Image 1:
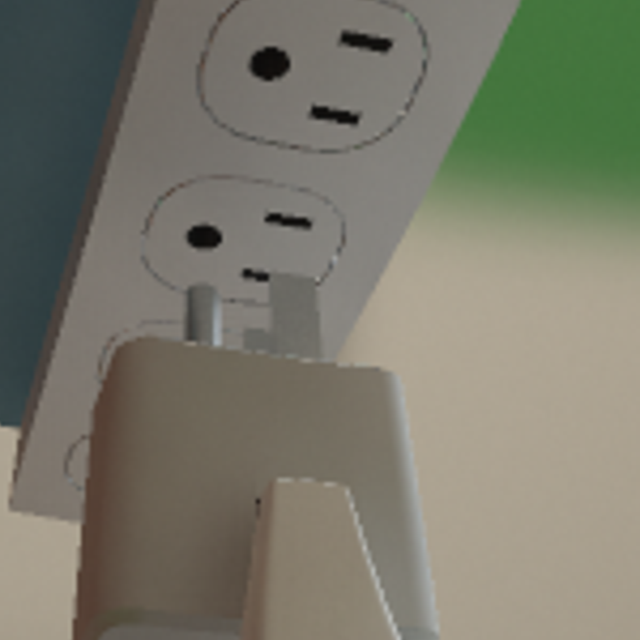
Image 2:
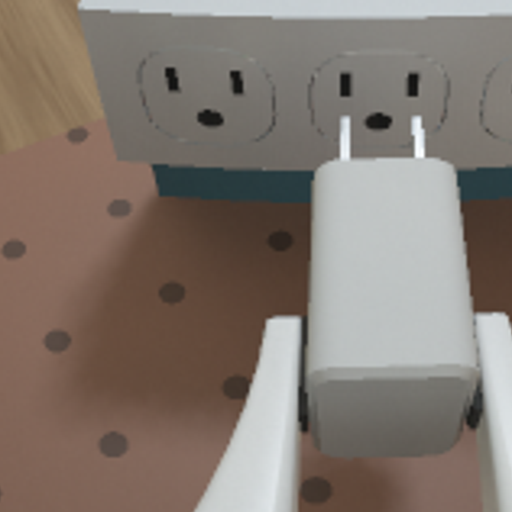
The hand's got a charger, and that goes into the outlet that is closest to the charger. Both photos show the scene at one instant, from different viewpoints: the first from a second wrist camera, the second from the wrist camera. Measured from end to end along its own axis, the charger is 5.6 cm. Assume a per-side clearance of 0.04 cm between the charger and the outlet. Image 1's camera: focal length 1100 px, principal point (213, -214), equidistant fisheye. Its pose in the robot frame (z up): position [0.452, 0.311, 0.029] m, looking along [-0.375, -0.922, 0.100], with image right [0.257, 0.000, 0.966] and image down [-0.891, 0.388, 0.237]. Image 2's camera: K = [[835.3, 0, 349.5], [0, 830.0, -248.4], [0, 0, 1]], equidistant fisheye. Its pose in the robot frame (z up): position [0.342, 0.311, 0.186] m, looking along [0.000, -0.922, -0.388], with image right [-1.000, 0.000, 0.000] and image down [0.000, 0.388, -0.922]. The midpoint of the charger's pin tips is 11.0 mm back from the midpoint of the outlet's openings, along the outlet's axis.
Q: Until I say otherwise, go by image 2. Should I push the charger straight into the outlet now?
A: Yes. It's lined up and straight, so guide it straight in.
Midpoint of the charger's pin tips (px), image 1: (243, 298)
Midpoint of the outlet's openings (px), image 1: (242, 244)
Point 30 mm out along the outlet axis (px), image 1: (247, 408)
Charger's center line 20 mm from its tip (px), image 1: (246, 413)
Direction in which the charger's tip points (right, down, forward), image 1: [0.00, -0.39, 0.92]
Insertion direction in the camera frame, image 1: [0.00, -0.39, 0.92]
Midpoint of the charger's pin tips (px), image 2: (380, 144)
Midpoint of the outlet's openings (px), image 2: (379, 102)
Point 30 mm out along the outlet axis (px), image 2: (383, 225)
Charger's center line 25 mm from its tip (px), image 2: (383, 254)
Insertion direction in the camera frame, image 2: [0.00, -0.39, 0.92]
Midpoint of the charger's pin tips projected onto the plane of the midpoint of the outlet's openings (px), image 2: (378, 103)
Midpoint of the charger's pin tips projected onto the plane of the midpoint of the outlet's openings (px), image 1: (241, 243)
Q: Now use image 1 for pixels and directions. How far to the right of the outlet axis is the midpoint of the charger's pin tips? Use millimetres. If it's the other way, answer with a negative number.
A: 0
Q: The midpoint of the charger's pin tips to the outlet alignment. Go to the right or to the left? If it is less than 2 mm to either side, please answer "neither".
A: neither
